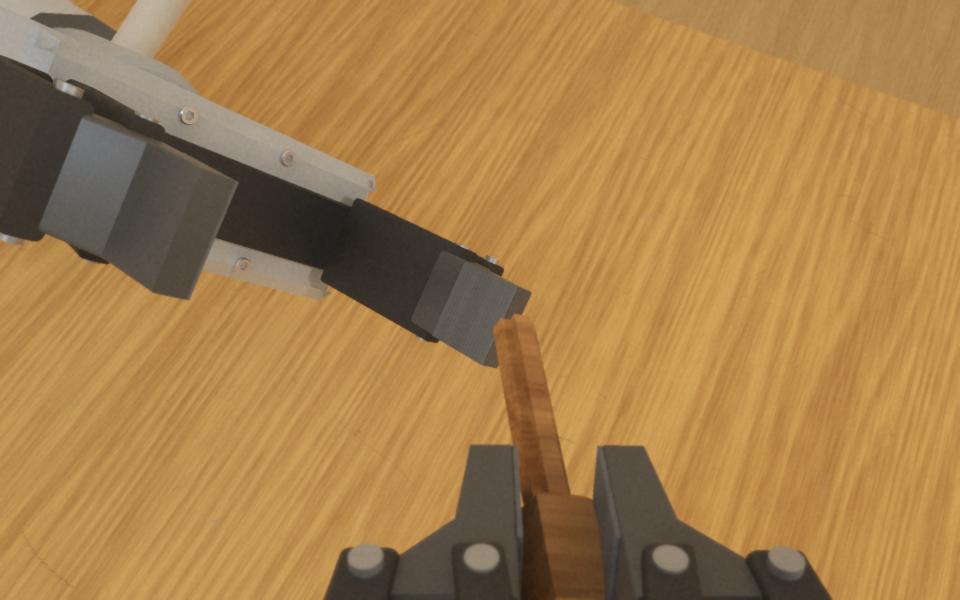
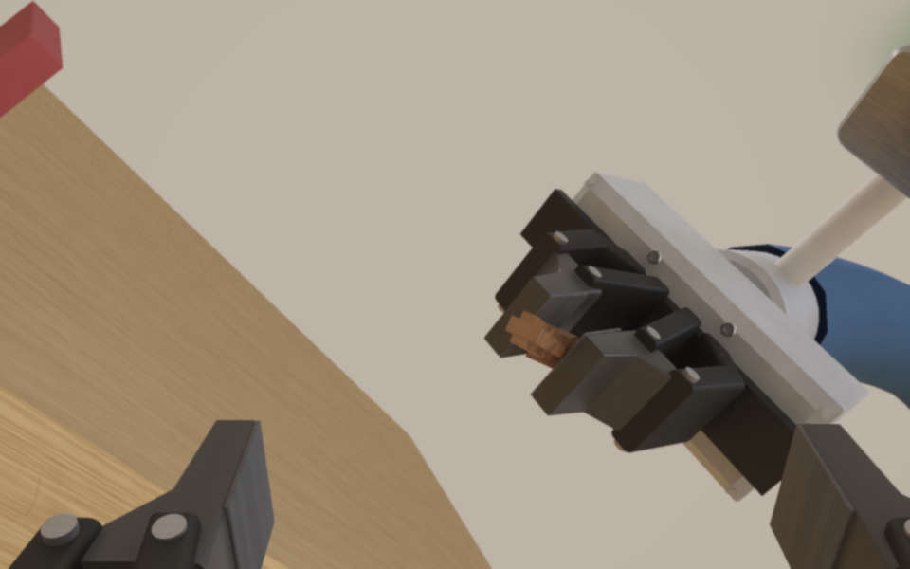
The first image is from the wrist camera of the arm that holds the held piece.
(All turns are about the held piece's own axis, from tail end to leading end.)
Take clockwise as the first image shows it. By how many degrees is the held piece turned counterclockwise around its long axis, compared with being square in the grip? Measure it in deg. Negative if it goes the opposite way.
-24.7

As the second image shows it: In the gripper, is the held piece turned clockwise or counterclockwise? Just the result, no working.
counterclockwise

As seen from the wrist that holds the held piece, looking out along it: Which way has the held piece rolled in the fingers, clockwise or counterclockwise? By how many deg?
24.7° clockwise

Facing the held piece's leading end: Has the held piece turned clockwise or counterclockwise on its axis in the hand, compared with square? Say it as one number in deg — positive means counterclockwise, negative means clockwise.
24.7
